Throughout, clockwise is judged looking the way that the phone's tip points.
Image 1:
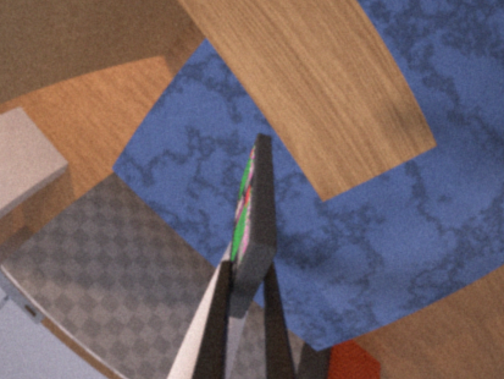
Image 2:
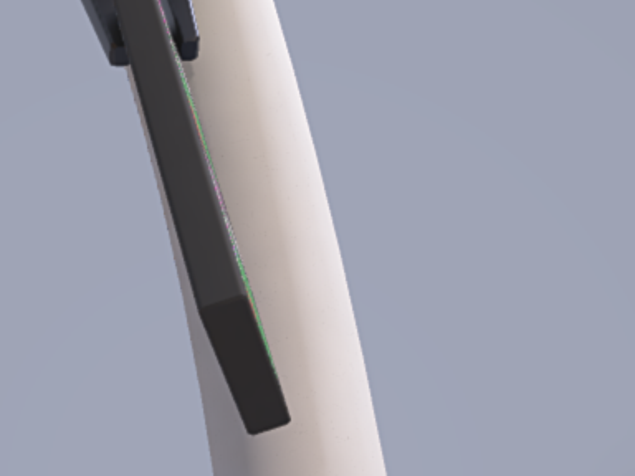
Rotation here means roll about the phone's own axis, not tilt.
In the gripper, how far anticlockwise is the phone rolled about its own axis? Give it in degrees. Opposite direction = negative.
-19
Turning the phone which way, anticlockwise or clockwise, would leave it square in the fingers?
anticlockwise
